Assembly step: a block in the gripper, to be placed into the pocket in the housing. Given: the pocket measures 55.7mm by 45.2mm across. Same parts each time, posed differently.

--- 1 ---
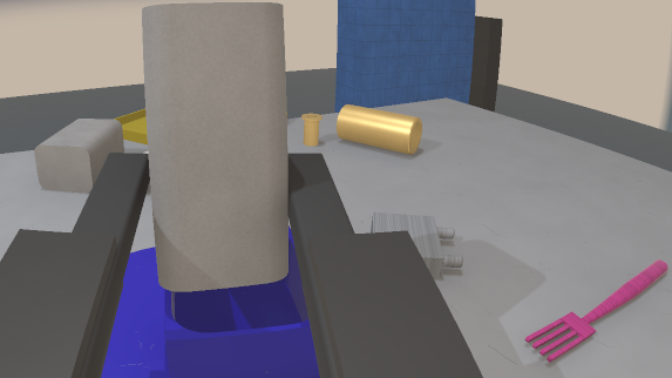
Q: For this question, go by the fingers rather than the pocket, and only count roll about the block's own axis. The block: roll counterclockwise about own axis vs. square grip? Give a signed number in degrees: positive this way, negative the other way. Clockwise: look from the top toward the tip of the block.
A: 9

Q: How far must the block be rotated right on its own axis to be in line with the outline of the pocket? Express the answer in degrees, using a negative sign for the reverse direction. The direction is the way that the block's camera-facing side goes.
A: -3

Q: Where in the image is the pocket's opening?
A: (238, 274)

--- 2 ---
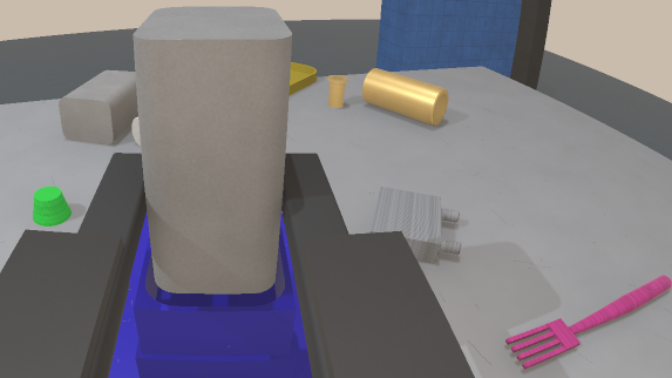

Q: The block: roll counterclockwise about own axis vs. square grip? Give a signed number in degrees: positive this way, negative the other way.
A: 0

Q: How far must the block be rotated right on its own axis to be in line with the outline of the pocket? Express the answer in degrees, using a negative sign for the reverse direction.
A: 0

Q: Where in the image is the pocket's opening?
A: (215, 249)

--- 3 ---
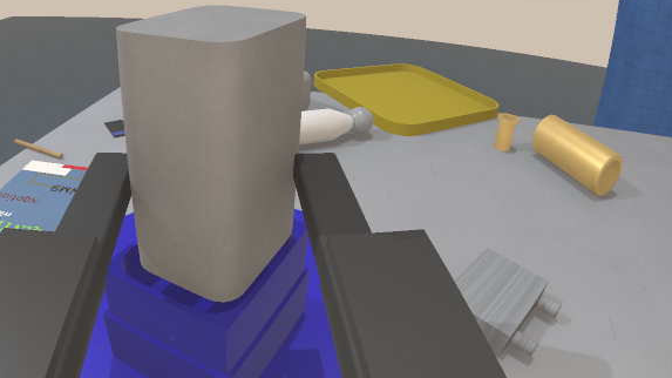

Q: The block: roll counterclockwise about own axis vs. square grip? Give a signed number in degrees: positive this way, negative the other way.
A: -32

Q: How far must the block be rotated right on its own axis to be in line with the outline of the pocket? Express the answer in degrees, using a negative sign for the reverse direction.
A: 0

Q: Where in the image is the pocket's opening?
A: (211, 246)

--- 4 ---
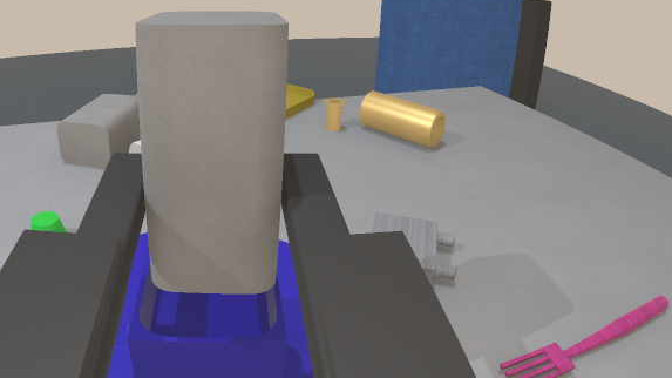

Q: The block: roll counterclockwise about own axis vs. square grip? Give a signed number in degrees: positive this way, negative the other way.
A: -2

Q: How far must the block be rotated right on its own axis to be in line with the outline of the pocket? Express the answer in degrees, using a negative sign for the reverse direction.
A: 2

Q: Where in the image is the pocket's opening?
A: (209, 280)

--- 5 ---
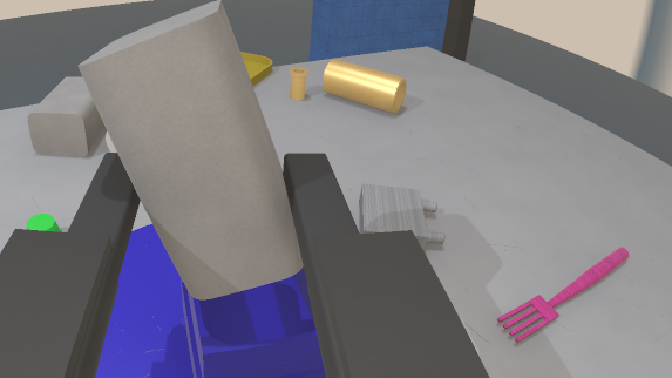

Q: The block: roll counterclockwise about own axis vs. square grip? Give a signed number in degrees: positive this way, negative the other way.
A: -1

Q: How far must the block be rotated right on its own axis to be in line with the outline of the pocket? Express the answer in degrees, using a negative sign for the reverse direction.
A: 10

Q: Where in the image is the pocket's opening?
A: (257, 280)
